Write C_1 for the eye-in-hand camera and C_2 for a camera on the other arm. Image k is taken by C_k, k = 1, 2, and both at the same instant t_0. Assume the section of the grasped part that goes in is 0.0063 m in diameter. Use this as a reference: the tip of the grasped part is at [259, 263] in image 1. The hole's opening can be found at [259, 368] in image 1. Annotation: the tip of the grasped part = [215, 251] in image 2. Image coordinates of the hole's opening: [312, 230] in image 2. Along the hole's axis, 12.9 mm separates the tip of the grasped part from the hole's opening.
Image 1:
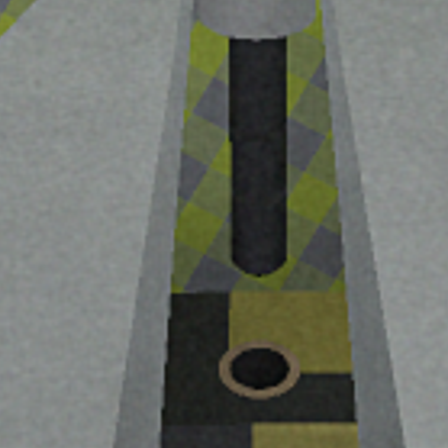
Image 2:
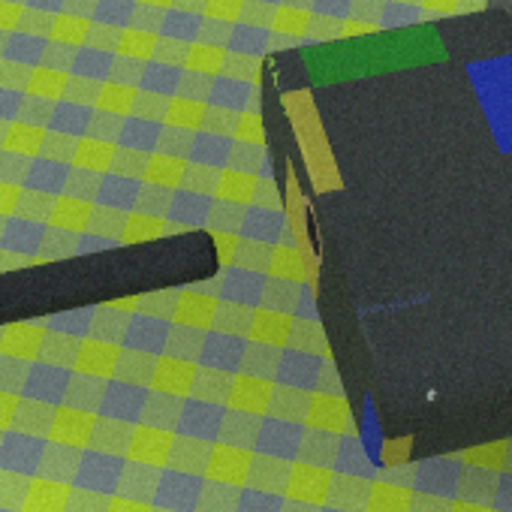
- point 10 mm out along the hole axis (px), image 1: [259, 287]
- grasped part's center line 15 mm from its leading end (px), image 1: [258, 139]
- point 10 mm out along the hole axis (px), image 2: [237, 246]
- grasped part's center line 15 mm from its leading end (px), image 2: [99, 277]
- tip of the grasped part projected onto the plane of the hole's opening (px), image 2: [312, 230]
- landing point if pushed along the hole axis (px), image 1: [259, 368]

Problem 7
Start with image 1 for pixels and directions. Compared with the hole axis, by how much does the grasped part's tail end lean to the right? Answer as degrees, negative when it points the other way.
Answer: 0

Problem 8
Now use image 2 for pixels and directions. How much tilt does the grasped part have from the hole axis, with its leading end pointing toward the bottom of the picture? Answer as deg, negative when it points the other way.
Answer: 0
